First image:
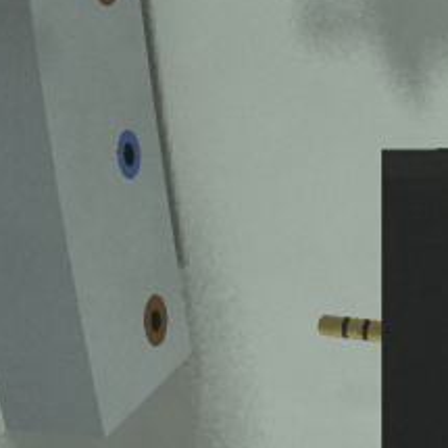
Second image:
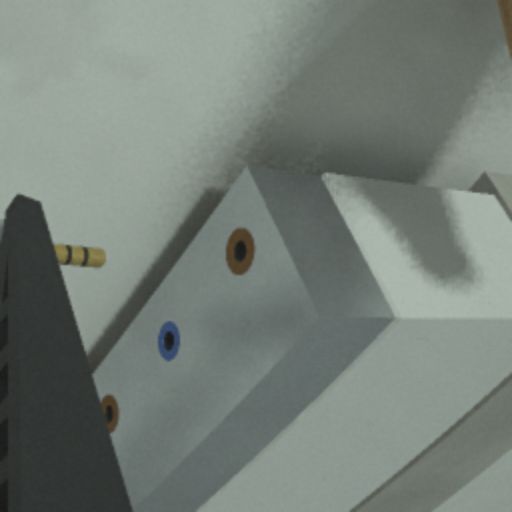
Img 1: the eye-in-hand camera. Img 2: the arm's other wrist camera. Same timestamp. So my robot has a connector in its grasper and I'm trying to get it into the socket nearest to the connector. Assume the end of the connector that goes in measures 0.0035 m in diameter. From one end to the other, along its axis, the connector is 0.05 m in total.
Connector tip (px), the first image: (320, 324)
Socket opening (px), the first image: (155, 320)
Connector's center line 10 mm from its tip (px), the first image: (378, 331)
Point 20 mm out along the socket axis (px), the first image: (260, 320)
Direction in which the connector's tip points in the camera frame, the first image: [-0.95, -0.05, 0.32]
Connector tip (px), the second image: (102, 258)
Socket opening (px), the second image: (240, 251)
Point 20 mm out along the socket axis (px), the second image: (154, 244)
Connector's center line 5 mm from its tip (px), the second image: (79, 256)
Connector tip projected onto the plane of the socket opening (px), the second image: (244, 267)
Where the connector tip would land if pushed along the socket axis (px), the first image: (146, 324)
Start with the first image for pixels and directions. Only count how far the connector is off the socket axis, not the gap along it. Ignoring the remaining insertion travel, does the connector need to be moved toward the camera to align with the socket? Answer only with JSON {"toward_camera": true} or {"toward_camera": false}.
{"toward_camera": false}
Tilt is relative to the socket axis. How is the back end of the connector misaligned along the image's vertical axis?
Tilted down
